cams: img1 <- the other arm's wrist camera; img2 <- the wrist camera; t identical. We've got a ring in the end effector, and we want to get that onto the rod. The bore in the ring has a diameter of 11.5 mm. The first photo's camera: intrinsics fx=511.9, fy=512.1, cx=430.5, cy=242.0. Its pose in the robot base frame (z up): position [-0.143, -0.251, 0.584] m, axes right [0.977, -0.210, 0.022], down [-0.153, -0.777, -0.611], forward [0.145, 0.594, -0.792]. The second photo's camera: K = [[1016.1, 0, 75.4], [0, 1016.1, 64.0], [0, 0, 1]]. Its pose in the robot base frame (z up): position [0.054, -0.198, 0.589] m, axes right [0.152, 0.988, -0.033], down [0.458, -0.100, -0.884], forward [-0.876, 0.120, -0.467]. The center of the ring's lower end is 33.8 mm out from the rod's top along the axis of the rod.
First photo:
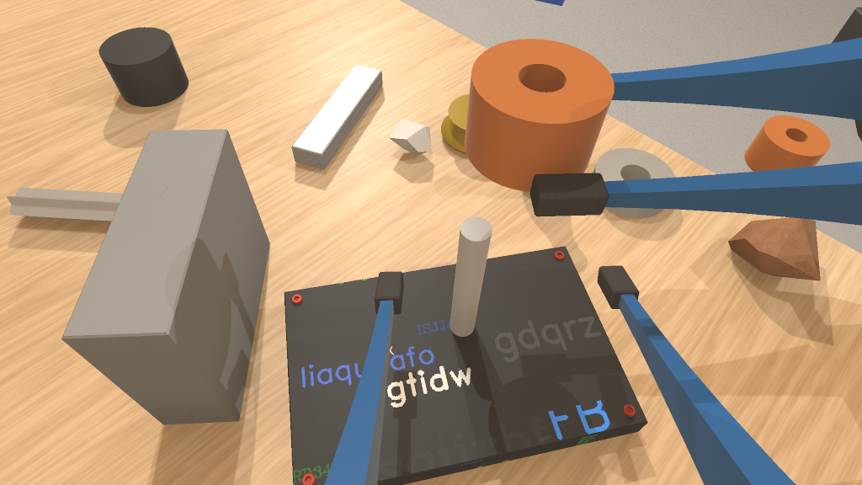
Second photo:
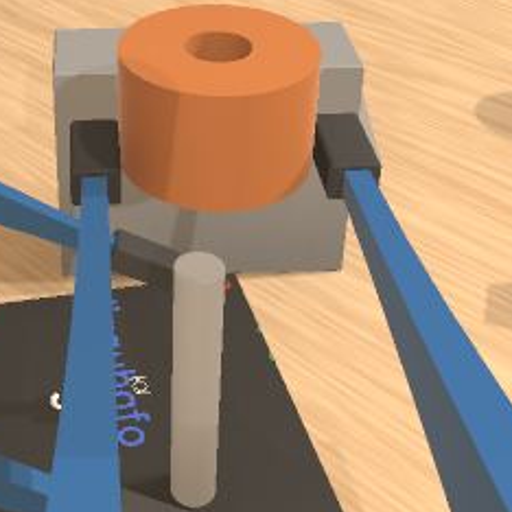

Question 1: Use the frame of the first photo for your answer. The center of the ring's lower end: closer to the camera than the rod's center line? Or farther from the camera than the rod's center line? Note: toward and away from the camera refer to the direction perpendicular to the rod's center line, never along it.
Farther
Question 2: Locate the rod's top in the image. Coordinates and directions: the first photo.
[476, 228]
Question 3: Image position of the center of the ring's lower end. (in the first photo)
[526, 147]
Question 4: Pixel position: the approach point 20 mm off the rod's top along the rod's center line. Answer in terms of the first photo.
[482, 185]
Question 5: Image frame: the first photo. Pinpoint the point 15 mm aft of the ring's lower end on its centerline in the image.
[536, 101]
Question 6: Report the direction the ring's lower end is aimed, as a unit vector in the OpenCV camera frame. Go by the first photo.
[-0.02, 0.61, 0.79]
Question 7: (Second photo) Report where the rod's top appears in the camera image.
[199, 267]
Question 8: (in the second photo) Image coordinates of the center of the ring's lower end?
[214, 156]
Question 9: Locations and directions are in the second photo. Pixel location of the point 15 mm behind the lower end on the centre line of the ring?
[216, 82]
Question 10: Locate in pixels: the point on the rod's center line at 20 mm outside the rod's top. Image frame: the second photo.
[202, 186]
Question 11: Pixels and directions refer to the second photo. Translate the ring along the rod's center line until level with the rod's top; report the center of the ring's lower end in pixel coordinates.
[208, 303]
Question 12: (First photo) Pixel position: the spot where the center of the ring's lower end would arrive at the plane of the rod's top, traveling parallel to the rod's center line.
[508, 226]
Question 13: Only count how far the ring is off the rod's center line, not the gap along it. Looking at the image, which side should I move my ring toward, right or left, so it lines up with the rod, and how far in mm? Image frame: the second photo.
Left, 2.0 mm
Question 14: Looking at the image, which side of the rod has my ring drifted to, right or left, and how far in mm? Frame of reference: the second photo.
Right, 2.0 mm
